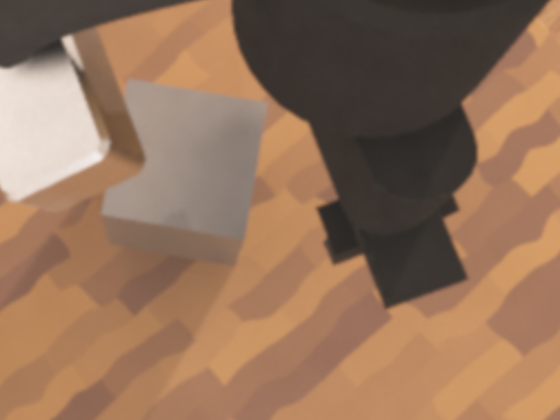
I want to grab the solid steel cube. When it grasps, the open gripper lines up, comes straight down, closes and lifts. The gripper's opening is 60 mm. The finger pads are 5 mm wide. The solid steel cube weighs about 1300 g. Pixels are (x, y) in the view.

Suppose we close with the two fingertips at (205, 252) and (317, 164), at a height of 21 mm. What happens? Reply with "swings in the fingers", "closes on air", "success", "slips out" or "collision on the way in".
collision on the way in
